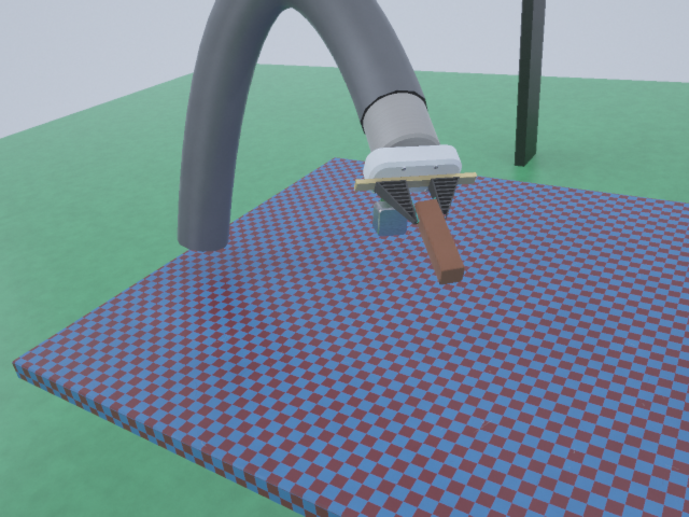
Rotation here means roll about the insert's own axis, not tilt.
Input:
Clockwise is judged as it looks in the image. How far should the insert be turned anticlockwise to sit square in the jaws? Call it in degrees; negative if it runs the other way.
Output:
-7
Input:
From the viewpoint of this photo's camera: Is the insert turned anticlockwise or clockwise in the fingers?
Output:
Anticlockwise
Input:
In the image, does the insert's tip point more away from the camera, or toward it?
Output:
Toward
